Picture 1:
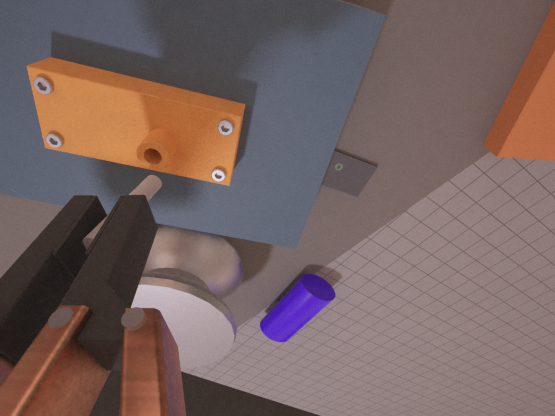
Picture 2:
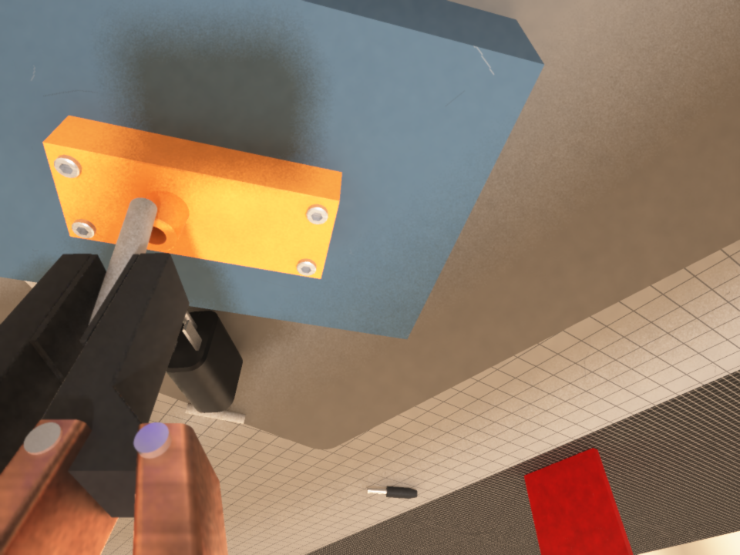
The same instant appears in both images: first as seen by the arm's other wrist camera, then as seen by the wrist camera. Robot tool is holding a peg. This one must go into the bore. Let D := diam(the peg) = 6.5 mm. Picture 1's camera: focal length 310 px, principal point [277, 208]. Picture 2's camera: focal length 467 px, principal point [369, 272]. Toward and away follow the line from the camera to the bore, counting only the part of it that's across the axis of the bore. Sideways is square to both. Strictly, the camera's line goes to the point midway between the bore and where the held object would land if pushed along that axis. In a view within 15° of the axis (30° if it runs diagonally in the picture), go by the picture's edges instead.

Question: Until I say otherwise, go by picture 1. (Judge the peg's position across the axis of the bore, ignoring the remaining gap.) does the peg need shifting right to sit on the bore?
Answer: no
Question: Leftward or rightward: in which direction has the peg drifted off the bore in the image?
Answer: Rightward
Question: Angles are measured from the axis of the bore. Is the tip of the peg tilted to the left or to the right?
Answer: The tip is tilted to the right.
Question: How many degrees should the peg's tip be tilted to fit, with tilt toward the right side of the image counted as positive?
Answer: -7.4°
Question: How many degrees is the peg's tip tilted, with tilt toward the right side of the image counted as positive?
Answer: 7.4°
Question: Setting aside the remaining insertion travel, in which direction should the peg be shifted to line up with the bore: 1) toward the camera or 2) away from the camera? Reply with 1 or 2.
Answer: 1
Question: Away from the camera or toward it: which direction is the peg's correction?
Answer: Toward the camera.
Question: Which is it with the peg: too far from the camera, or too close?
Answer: Too far from the camera, 9.2 mm.
